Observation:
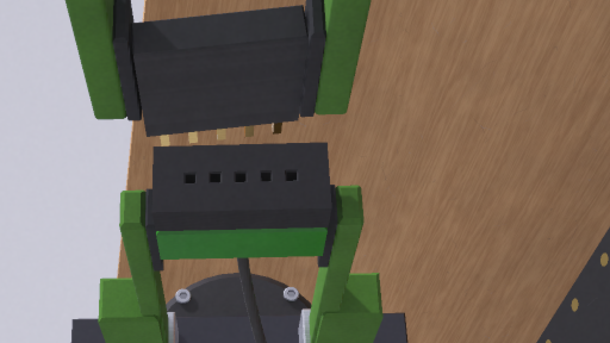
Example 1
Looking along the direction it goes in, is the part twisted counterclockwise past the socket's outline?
Yes.
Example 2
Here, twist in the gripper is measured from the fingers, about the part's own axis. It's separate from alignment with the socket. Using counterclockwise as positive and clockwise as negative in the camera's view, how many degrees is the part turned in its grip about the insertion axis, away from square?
+5.6°
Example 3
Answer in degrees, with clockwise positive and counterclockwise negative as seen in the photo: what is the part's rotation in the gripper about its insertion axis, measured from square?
-5.6°
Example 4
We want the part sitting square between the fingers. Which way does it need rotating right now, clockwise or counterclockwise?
It needs rotating clockwise, by 5.6°.
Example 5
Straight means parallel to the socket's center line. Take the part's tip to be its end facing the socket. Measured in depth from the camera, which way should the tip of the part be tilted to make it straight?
Toward the camera
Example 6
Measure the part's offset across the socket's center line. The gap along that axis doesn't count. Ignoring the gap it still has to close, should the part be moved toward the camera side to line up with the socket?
No
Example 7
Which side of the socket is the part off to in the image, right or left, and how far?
Left, 3.7 mm
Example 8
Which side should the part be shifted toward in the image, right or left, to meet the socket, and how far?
Right, 3.7 mm
